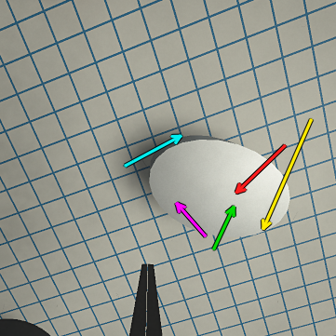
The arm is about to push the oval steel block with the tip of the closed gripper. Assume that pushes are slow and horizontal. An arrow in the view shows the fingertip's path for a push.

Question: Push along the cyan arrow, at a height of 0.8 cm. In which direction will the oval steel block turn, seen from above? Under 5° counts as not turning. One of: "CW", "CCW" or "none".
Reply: CW
